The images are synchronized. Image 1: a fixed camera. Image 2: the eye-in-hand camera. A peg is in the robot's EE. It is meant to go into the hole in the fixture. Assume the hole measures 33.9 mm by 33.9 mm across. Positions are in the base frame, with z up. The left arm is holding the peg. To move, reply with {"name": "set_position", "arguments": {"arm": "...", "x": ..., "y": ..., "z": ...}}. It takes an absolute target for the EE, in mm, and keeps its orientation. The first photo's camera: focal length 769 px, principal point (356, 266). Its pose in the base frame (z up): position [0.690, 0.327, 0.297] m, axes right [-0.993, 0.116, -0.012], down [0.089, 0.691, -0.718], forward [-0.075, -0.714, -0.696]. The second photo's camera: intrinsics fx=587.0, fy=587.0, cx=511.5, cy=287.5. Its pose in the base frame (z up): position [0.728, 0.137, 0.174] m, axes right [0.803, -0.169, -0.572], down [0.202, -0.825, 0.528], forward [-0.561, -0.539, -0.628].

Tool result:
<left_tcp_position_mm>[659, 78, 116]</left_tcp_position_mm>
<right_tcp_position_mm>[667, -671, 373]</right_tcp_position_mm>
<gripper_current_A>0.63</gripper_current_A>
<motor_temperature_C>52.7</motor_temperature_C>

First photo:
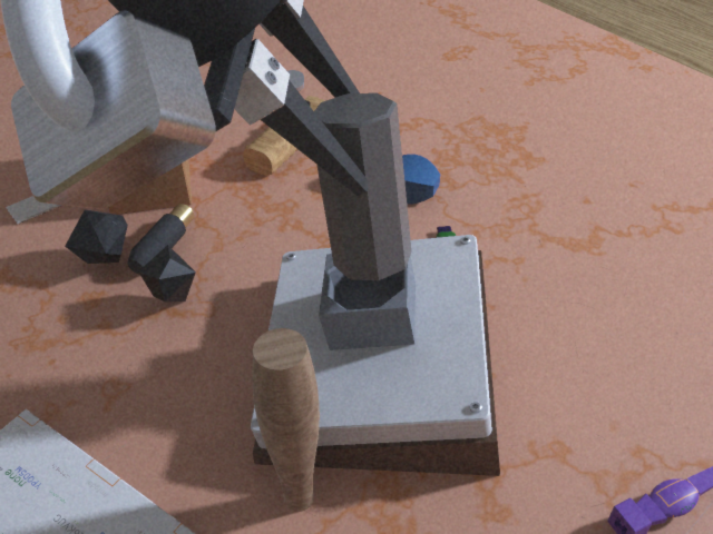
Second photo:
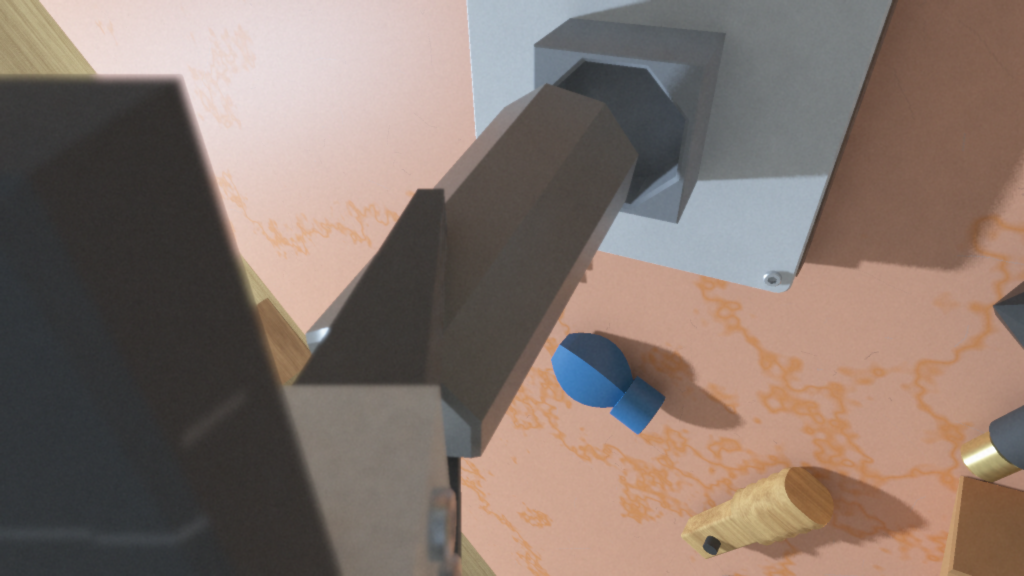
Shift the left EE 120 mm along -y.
{"name": "set_position", "arguments": {"arm": "left", "x": 659, "y": -42, "z": 116}}
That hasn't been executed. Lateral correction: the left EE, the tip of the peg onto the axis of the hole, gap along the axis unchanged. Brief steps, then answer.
Now at [659, 78, 116]
Move by [5, -2, -1]
x: 659 + 5 = 664
y: 78 - 2 = 76
z: 116 - 1 = 115
Answer: {"name": "set_position", "arguments": {"arm": "left", "x": 664, "y": 76, "z": 115}}
